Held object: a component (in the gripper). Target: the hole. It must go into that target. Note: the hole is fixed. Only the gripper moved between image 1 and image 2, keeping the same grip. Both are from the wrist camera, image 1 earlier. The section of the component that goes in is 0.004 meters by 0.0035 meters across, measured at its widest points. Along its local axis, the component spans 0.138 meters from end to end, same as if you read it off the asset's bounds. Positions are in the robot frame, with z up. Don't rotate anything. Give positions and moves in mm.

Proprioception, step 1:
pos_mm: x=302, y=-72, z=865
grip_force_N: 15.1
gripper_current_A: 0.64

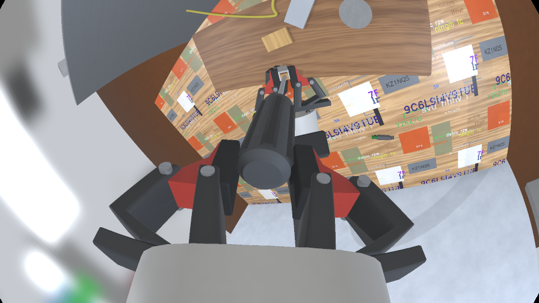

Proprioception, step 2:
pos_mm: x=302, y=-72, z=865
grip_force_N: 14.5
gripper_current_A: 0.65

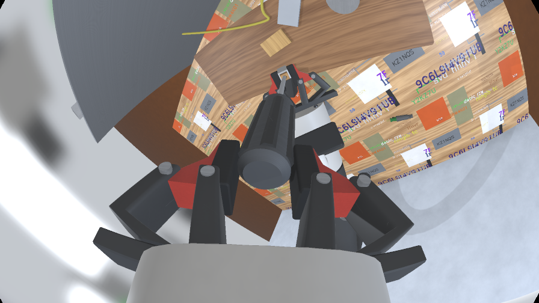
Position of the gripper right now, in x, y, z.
x=302, y=-72, z=865
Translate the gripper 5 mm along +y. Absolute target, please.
x=302, y=-67, z=865
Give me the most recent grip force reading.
14.5 N
